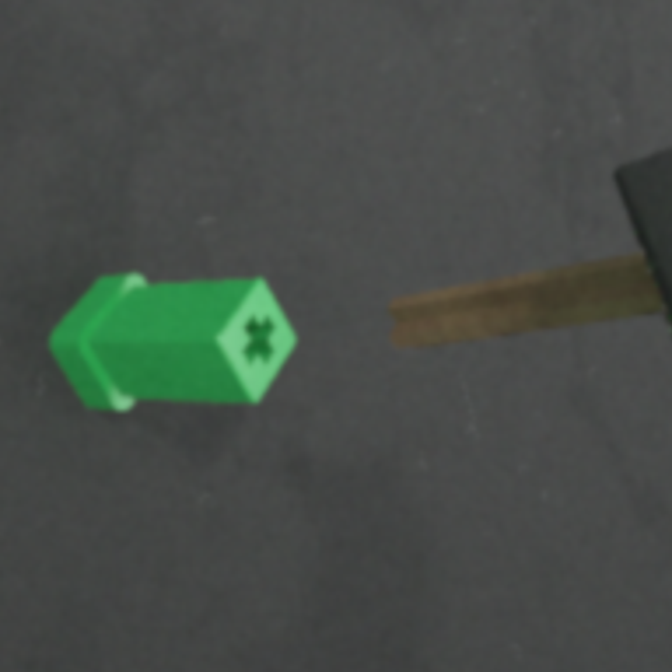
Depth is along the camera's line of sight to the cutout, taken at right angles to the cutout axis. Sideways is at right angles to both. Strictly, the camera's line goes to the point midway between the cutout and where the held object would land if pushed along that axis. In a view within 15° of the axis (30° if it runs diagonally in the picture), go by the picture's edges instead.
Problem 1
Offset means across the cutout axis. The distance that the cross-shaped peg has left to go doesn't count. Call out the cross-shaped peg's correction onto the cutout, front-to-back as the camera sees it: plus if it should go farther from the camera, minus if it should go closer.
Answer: +7 mm
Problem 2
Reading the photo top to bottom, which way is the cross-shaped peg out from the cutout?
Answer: Toward the top
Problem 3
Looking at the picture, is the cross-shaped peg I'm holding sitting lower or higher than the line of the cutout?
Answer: higher
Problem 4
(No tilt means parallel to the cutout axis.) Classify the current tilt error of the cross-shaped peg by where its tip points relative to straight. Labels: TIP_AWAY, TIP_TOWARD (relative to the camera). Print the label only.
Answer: TIP_AWAY
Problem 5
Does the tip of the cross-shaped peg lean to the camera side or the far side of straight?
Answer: It leans to the far side, by 5.9°.
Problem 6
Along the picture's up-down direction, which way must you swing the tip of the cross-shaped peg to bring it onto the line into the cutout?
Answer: Upward
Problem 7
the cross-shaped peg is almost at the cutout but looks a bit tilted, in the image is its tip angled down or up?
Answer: its tip is angled down.
